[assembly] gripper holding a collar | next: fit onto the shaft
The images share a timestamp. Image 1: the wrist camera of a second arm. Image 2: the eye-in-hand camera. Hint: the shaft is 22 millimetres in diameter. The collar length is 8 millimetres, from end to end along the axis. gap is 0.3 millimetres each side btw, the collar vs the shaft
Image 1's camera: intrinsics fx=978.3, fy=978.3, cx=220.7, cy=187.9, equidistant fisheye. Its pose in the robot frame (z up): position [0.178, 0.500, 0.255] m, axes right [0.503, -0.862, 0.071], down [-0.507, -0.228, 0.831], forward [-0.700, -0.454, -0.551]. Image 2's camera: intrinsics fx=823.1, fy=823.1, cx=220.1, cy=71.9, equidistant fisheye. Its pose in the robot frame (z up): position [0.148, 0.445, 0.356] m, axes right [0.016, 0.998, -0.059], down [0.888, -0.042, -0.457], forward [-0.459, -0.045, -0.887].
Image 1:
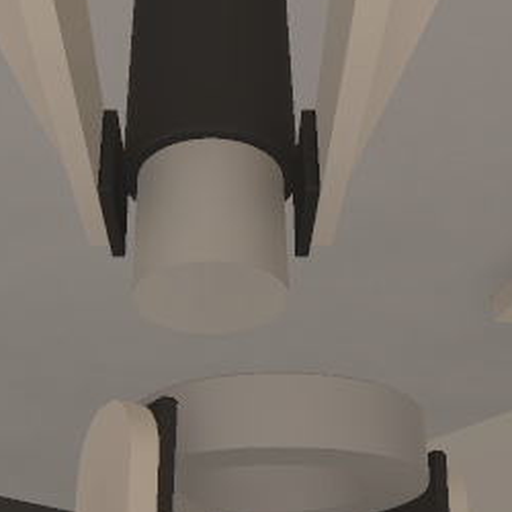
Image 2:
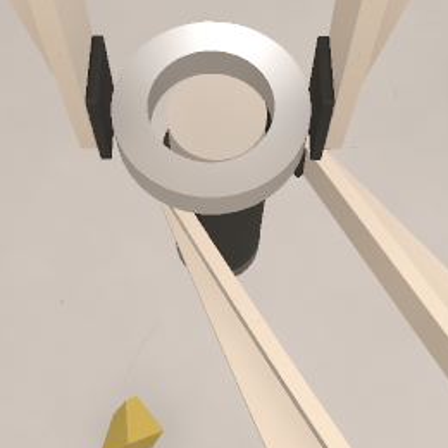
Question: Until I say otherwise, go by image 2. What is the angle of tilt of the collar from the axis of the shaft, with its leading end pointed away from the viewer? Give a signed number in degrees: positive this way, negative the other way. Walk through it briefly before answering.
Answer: Leading end at (211,125)
10 mm back along its center line: (210,99)
If it were straight, that would be at (210,101)
The difference has a component of 2.3 px away from the viewer
At about 5.1 px/mm, that's 2.3 / 5.1 = 0.5 mm
Its tail end leans asin(0.5 / 10) = 3° that way, so its leading end points toward the viewer
So: -3
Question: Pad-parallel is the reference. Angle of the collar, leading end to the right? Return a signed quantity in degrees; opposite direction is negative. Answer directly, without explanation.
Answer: 0
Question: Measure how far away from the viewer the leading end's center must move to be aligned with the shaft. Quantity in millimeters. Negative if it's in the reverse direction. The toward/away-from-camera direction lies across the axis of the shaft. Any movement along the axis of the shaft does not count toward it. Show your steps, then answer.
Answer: Image 2: leading end at (211,125), shaft at (216,113)
Image 1: leading end at (275,424), shaft at (210,299)
Let g be the gap along the axis, d the offset away from image 2's camera, and s the offset to the right in image 2
s ≈ -1.1 mm
In image 2 it looks -2.3 mm out along the axis: 0.43 g + 0.9 d + 0.01 s = -2.3
In image 1 it looks 15.0 mm out along the axis: 0.89 g + 0.4 d - 0.23 s = 15.0
Solving: g = 22.6 mm, d = -13.3 mm
So: 13.3
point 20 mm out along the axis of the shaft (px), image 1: (211,434)
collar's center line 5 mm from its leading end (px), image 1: (275,464)
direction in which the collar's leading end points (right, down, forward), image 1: [0.02, -0.85, 0.53]
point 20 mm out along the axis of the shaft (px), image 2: (216,69)
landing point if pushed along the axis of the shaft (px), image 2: (212,171)
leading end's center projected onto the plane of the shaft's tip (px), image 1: (269,259)
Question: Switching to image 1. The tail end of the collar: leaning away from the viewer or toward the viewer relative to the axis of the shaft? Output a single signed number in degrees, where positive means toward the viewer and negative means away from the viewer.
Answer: -2
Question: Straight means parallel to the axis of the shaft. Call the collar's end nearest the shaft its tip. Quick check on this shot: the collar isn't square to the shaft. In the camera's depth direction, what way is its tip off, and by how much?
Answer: Toward the camera, 2°
